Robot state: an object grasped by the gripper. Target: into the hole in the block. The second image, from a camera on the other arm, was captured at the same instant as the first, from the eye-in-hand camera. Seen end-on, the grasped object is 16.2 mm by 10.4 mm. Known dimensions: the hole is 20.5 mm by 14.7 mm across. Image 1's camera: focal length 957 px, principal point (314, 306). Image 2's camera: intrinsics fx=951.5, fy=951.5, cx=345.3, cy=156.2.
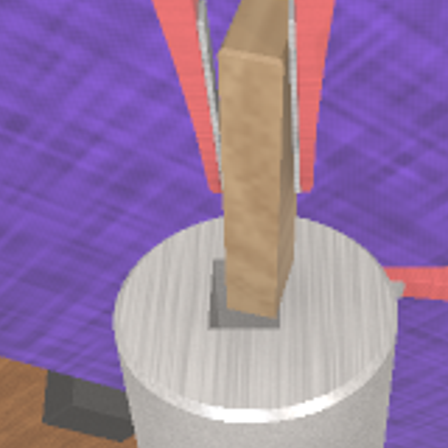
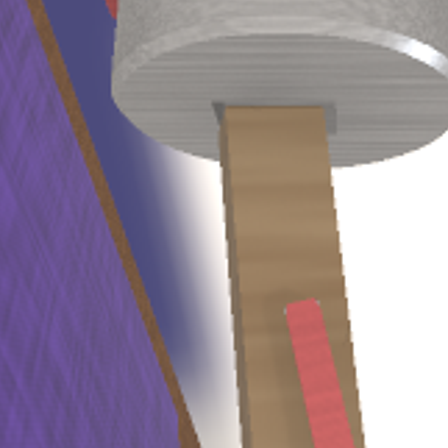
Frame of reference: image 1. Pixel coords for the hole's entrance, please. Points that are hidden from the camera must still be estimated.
(245, 292)
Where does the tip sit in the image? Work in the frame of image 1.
(261, 285)
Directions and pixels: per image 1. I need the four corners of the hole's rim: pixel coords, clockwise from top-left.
(213, 259), (280, 259), (279, 328), (207, 328)
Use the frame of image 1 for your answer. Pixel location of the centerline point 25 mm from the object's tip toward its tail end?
(261, 206)
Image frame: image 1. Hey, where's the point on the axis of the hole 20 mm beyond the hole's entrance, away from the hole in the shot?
(241, 222)
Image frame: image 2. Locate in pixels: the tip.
(269, 117)
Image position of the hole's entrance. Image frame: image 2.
(276, 118)
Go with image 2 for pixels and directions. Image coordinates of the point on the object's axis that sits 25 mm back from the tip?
(283, 259)
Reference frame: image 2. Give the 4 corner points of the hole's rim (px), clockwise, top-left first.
(211, 100), (335, 100), (336, 134), (222, 134)
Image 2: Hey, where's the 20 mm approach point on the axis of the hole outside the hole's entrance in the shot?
(273, 230)
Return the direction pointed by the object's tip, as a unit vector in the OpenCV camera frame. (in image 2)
[-0.12, -0.91, 0.39]
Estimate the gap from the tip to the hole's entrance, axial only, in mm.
1.2
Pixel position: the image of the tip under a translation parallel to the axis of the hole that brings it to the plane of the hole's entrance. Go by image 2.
(269, 110)
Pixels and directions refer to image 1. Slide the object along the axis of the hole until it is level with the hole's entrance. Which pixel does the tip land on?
(261, 289)
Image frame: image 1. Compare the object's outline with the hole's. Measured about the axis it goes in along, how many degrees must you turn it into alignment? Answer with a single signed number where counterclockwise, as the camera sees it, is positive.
+13.5 degrees
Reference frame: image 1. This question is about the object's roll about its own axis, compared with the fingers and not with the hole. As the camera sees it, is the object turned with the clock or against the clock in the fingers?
with
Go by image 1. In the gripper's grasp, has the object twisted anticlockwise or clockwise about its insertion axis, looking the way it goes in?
Clockwise
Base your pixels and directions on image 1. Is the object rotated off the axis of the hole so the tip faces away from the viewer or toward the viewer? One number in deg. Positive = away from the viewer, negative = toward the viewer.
7.0
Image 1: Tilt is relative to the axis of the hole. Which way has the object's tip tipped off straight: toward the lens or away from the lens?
Away from the lens, by 7.0°.
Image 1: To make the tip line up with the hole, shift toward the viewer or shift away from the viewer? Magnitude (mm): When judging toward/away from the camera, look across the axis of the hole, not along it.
0.7 mm toward
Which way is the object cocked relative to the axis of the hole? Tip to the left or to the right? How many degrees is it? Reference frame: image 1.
1.7° left
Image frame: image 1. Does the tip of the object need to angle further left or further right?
Further right
